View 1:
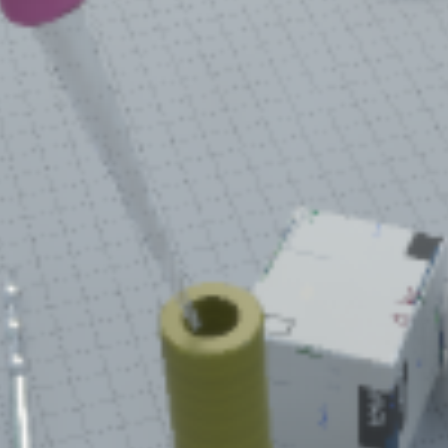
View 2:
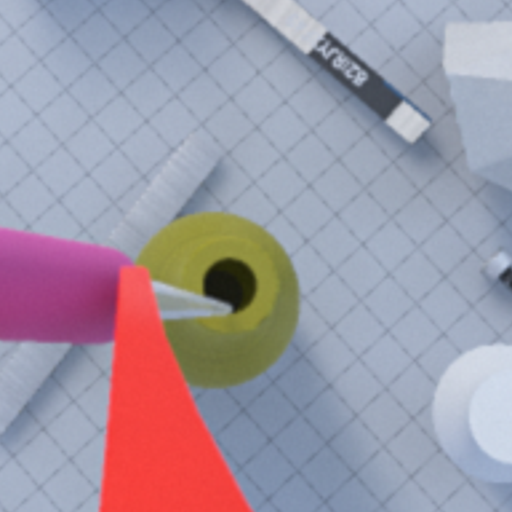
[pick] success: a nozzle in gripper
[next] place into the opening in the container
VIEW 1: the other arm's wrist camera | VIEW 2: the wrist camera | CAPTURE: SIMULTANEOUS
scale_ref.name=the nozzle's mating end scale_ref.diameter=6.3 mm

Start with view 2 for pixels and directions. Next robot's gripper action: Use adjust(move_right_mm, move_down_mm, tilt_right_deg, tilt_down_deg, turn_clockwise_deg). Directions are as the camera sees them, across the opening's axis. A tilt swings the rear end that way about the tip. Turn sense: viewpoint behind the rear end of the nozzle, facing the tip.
adjust(0.4, -3.2, 19, 1, 0)
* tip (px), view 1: (195, 325)
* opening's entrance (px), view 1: (210, 316)
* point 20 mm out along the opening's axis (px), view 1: (199, 195)
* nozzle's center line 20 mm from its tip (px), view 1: (135, 193)
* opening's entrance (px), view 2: (229, 285)
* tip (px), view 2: (227, 309)
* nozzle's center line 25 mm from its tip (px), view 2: (164, 302)
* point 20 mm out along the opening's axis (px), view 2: (235, 280)
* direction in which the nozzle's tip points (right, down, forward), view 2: [0.31, 0.18, 0.93]
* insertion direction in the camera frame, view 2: [-0.02, 0.17, 0.99]
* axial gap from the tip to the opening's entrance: 1 mm
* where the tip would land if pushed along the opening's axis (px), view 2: (226, 309)
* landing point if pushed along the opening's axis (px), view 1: (195, 332)
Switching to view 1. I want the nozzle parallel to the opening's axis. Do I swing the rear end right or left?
right
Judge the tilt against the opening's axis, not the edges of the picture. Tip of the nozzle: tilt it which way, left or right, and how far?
16° to the left
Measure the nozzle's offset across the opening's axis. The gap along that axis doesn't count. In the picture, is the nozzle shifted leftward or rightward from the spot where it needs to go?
It's shifted leftward.
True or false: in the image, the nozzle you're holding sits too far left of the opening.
True
